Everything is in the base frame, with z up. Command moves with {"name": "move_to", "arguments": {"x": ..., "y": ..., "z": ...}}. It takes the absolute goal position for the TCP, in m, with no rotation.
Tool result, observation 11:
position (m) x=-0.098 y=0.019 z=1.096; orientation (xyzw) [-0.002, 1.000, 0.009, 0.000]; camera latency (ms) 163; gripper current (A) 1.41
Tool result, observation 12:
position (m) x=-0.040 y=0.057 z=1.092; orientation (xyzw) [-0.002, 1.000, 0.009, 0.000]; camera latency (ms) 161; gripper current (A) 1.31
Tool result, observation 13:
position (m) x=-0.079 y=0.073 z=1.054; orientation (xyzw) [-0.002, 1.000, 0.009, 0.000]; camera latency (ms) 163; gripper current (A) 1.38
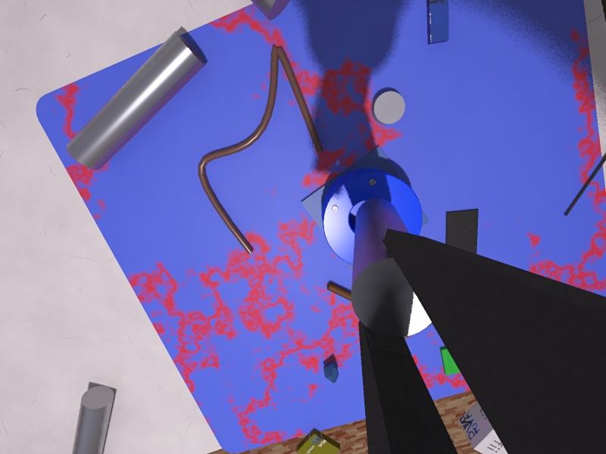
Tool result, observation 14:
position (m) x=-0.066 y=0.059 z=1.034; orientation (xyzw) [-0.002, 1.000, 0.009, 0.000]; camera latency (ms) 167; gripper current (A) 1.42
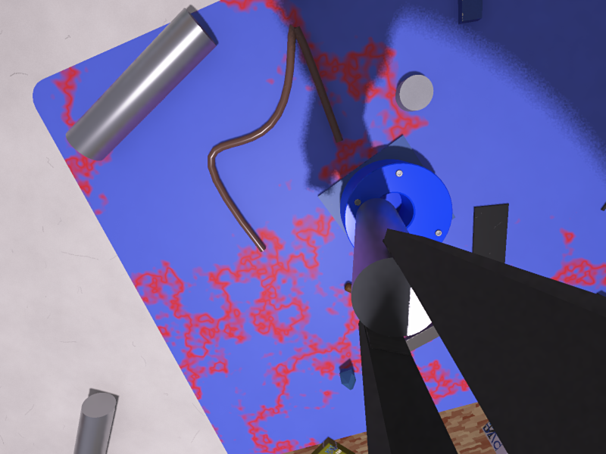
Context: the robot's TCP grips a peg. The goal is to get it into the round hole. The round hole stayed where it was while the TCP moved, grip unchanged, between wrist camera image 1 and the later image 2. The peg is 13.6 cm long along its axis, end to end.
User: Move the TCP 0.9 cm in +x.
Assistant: {"name": "move_to", "arguments": {"x": -0.057, "y": 0.059, "z": 1.034}}

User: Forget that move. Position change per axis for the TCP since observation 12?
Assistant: x=-0.026 y=0.002 z=-0.058

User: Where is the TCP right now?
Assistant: x=-0.066 y=0.059 z=1.034
